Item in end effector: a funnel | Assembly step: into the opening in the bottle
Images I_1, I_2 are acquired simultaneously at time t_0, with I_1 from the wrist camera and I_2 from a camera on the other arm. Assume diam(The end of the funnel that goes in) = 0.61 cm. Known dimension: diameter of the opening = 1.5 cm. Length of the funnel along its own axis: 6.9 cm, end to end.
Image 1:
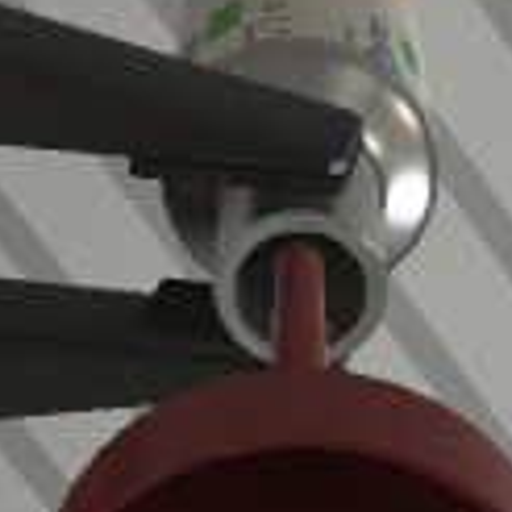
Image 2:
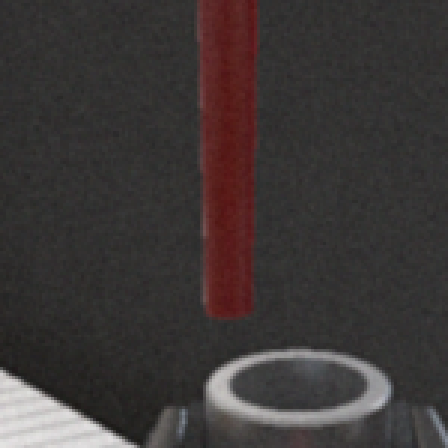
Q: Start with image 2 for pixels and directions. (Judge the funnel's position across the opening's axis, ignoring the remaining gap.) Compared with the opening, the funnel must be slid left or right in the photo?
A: Right

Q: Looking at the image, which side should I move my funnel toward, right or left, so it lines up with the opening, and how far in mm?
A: Right, 7.3 mm

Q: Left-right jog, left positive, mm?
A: -7.3 mm
